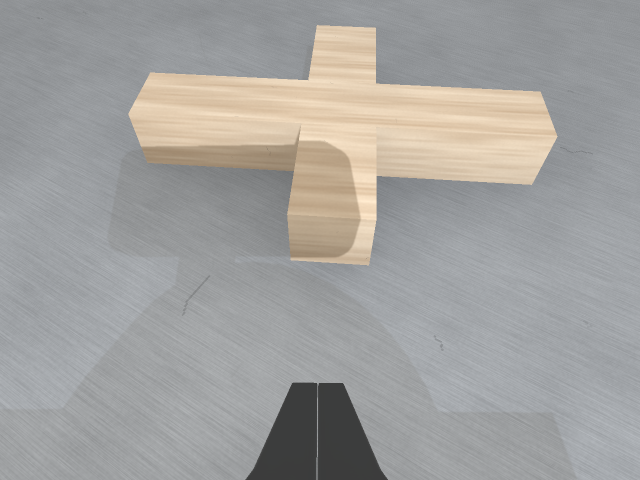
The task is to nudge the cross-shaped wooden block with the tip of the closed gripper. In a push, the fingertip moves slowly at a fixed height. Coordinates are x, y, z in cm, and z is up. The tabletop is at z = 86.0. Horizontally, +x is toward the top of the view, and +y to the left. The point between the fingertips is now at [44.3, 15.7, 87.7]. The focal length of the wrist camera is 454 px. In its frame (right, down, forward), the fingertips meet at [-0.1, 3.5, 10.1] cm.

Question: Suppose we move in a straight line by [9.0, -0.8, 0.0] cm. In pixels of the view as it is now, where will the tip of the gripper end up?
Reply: [342, 134]

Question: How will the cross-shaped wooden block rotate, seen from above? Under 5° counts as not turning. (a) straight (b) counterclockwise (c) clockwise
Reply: a

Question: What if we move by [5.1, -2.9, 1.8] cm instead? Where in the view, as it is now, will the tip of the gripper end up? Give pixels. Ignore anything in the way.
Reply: [429, 178]

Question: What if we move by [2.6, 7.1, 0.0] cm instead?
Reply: [41, 298]

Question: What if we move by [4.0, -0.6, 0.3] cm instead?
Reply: [339, 245]
